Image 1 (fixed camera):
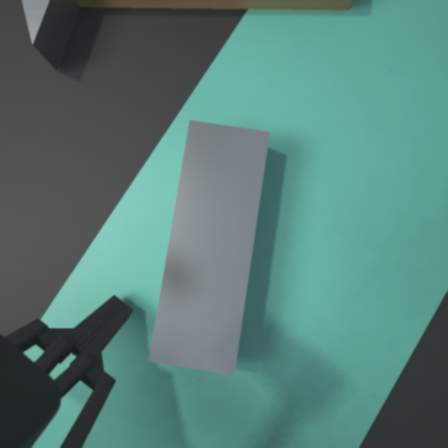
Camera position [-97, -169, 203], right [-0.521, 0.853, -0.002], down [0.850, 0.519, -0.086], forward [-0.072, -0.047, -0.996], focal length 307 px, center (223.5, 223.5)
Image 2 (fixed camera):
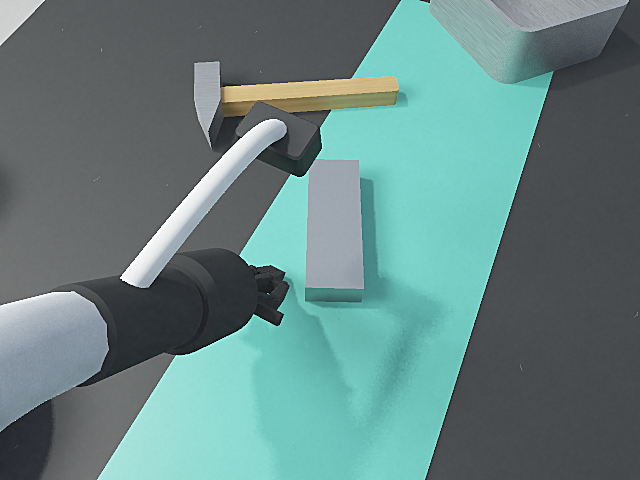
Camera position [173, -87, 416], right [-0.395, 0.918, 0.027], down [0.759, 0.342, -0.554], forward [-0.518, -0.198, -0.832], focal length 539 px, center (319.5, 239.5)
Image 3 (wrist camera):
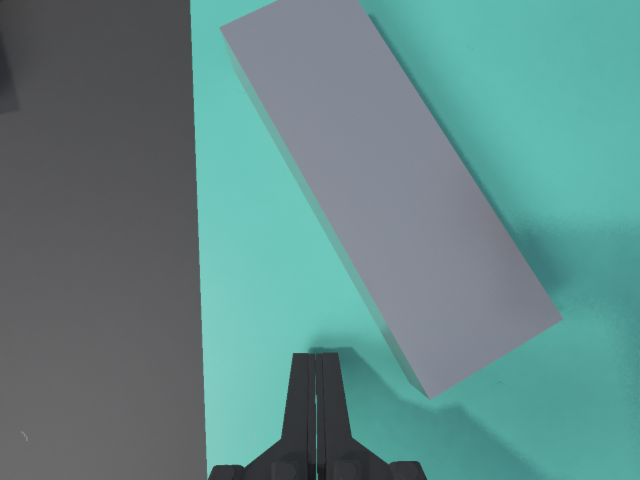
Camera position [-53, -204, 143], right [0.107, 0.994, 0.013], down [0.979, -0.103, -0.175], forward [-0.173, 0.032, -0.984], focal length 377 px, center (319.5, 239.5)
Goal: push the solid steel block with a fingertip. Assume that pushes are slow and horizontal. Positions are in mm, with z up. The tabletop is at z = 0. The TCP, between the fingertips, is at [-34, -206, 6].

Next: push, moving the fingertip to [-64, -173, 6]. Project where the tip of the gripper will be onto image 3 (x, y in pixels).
[395, 265]

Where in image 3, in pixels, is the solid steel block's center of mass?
[374, 176]

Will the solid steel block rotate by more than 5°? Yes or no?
Yes
